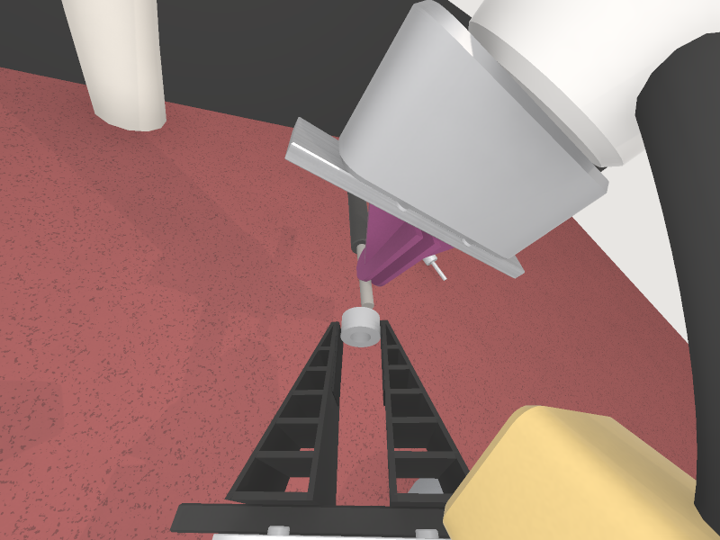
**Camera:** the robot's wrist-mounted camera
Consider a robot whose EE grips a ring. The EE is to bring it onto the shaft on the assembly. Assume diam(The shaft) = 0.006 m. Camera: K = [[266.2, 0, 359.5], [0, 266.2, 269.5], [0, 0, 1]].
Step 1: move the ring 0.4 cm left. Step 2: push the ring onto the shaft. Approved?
Not yet. That move goes the wrong way. Tilt the ring's rear end 4° right and 3° farther from the camera, pivoting on its leading end. Move the ring 0.4 cm right. Then guide it straight on.
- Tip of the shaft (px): (367, 306)
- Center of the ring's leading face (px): (360, 317)
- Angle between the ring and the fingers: 0°
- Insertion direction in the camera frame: [-0.06, -0.74, 0.67]
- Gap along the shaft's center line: 0.5 cm
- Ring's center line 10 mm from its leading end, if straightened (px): (362, 337)
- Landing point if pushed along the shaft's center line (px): (360, 308)
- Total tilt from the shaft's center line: 5°
